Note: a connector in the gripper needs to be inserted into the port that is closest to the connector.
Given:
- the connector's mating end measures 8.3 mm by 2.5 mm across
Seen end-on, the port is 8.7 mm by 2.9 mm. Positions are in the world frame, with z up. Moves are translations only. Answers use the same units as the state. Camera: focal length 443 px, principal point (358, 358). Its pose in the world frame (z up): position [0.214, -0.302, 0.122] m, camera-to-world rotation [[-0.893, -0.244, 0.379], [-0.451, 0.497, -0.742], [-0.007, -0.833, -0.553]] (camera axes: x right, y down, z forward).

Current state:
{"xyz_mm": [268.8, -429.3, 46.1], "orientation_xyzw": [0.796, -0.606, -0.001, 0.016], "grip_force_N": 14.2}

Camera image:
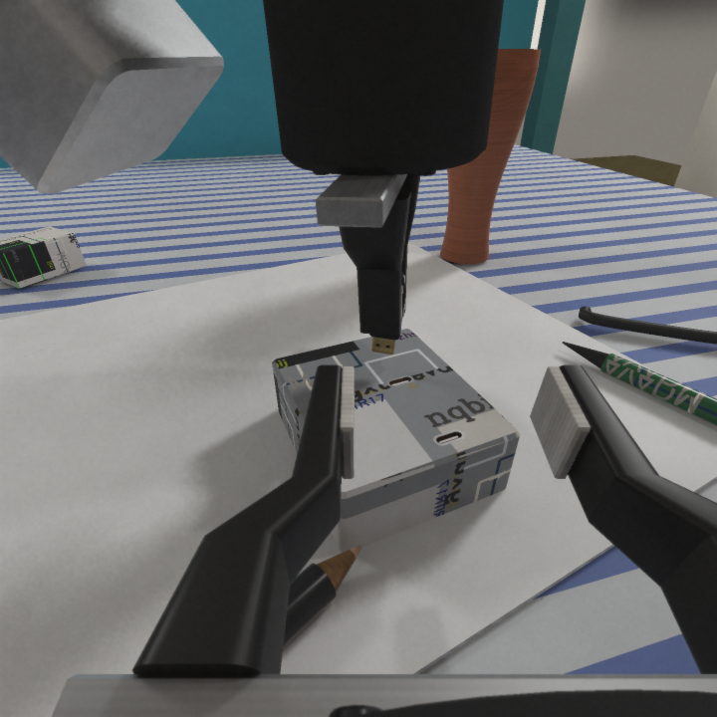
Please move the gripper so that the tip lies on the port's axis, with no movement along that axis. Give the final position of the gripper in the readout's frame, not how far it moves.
[259.6, -425.0, 46.1]
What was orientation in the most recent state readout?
[0.796, -0.606, -0.001, 0.016]
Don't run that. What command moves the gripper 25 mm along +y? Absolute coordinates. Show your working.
Now at [268.8, -429.3, 46.1]
Move by [0.0, 25.0, 0.0]
x: 268.8 + 0.0 = 268.8
y: -429.3 + 25.0 = -404.3
z: 46.1 + 0.0 = 46.1
So: [268.8, -404.3, 46.1]
